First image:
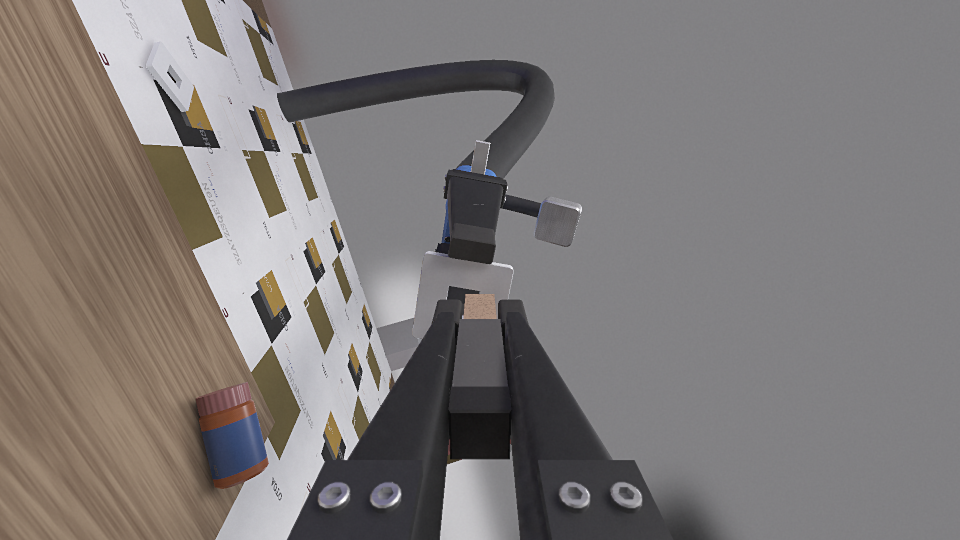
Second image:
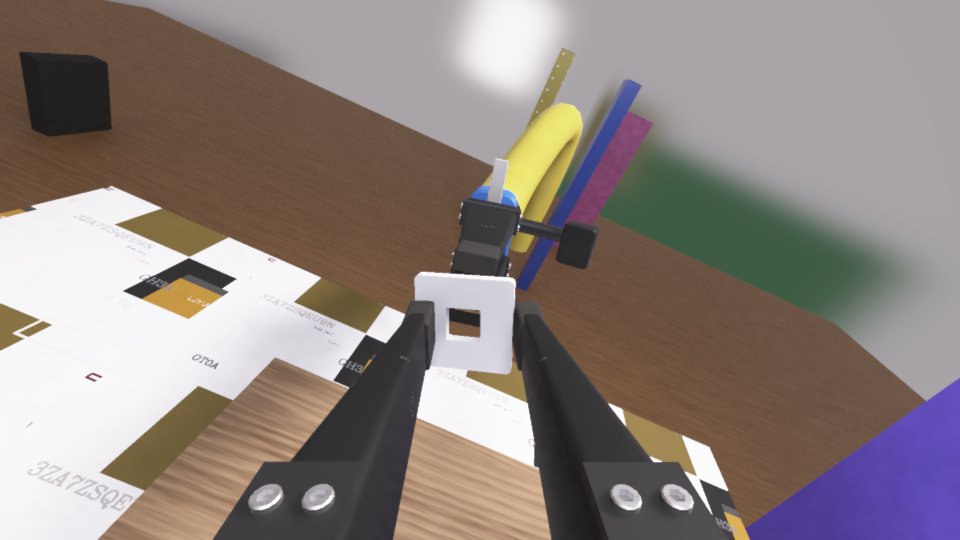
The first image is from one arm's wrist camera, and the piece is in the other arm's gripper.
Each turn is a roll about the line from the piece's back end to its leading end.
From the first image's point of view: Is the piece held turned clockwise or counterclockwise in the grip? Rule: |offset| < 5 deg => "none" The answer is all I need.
none
